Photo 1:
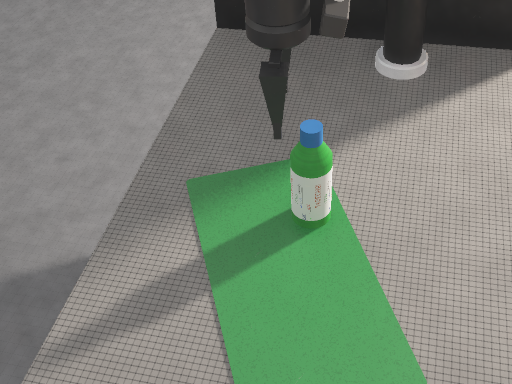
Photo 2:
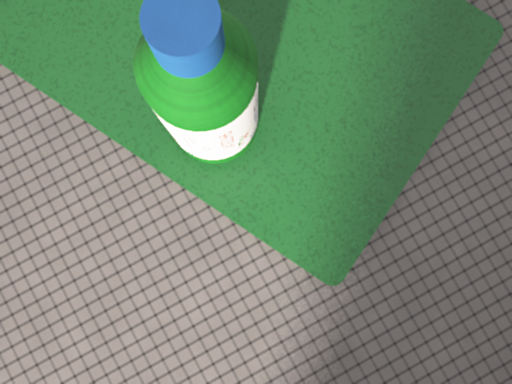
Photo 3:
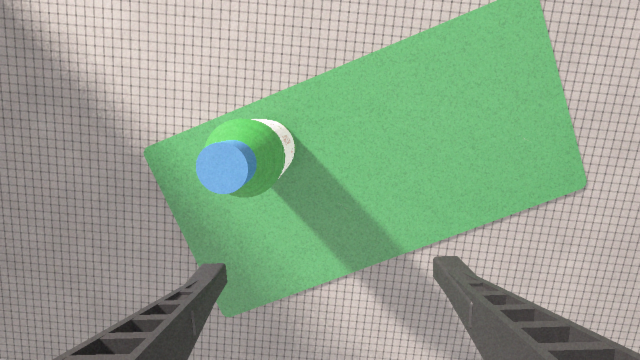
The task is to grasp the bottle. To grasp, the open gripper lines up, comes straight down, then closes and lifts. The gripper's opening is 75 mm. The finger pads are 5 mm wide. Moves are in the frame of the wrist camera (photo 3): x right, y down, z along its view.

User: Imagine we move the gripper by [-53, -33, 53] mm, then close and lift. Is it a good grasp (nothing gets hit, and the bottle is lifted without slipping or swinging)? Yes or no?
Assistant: No

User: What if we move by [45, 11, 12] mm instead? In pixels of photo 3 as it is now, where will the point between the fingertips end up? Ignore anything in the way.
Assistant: [439, 290]

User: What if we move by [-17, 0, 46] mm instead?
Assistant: [292, 244]

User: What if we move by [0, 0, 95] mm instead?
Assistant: [325, 229]

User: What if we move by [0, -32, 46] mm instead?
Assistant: [327, 181]
